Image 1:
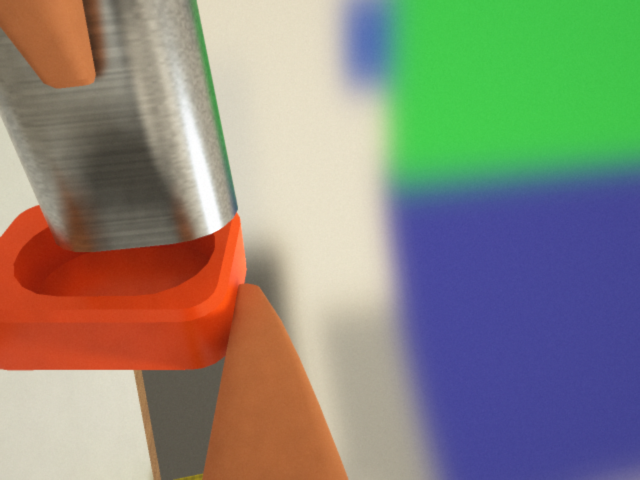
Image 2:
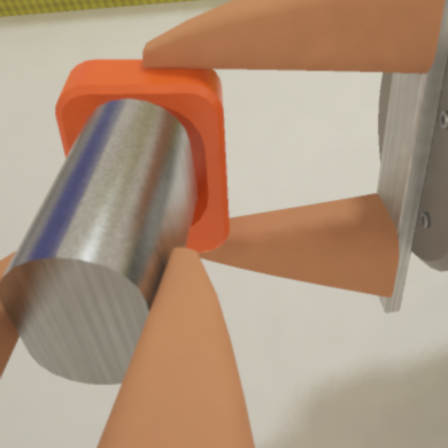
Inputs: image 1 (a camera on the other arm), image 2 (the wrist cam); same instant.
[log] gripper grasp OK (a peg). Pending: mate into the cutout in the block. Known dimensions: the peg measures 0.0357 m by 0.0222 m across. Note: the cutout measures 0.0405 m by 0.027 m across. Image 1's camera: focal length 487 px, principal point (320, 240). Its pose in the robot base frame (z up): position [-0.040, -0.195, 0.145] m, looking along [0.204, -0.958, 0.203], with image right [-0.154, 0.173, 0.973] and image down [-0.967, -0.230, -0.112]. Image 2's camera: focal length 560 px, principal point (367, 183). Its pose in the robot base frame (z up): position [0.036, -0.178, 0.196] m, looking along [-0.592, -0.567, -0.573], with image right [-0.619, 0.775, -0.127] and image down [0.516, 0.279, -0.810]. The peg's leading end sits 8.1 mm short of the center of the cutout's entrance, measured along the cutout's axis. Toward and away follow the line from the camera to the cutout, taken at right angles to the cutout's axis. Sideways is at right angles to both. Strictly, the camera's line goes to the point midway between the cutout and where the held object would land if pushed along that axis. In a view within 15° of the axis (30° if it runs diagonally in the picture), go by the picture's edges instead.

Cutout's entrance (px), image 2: (151, 175)
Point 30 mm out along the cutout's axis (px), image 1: (71, 115)
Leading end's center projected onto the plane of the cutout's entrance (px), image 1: (157, 249)
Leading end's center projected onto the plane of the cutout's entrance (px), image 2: (146, 147)
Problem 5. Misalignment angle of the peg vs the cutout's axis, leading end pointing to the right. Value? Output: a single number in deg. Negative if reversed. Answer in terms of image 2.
7
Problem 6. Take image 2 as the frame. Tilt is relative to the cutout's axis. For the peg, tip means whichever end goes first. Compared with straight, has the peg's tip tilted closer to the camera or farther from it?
Closer to the camera.
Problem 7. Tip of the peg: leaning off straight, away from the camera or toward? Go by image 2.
Toward
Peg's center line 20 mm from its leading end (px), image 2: (122, 226)
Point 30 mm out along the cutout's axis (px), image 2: (140, 256)
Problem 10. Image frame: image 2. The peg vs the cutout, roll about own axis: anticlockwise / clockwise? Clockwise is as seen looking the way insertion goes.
Anticlockwise
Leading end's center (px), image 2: (144, 165)
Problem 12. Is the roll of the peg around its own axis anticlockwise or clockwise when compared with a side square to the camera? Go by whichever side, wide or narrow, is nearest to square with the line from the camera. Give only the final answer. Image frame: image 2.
Anticlockwise
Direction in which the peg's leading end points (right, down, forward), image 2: [-0.08, -0.64, 0.76]
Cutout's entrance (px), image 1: (117, 249)
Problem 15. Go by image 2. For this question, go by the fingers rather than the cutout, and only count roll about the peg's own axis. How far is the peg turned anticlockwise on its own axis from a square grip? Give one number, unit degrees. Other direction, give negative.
-1
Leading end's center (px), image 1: (148, 218)
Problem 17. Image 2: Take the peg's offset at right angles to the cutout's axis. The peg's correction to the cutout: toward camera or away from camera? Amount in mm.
Away from camera, 8.1 mm.
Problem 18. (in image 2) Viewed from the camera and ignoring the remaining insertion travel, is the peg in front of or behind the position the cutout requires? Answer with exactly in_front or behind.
in_front
